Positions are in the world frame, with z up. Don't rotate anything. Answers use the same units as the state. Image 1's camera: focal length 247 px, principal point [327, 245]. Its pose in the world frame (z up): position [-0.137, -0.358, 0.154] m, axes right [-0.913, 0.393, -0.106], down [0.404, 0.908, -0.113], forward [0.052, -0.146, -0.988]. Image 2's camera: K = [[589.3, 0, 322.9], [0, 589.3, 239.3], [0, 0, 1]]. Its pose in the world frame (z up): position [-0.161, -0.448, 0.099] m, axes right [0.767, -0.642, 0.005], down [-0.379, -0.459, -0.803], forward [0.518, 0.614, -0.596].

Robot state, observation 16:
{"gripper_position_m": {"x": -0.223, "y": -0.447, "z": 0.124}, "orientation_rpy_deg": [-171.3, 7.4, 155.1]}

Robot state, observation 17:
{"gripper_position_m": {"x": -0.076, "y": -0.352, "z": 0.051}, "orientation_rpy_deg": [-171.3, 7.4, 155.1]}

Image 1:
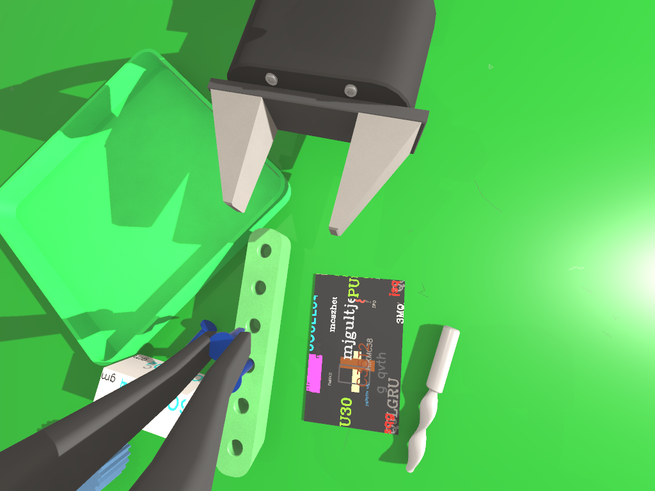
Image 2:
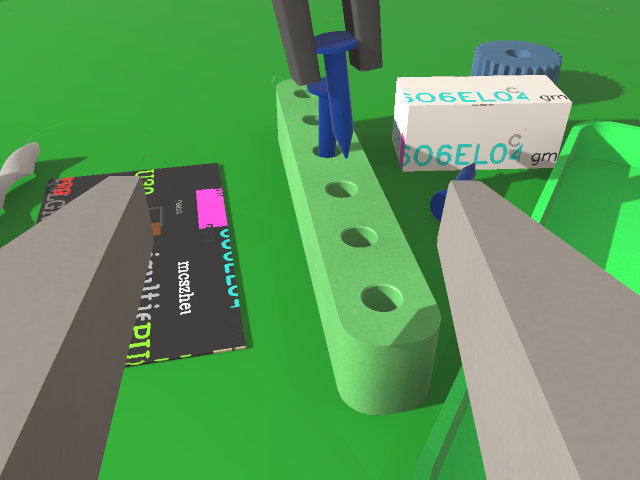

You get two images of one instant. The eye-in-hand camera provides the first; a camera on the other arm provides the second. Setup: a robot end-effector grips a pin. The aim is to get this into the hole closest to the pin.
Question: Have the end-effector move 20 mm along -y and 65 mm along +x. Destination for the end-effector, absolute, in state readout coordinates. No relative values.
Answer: {"x": -0.011, "y": -0.372, "z": 0.051}
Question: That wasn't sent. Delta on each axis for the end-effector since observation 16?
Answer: {"x": 0.147, "y": 0.095, "z": -0.073}
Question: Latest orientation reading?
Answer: [-171.3, 7.4, 155.1]
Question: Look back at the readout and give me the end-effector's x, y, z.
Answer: {"x": -0.076, "y": -0.352, "z": 0.051}
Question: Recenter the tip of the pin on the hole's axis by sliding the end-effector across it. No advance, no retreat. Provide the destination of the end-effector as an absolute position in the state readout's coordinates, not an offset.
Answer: {"x": -0.077, "y": -0.351, "z": 0.051}
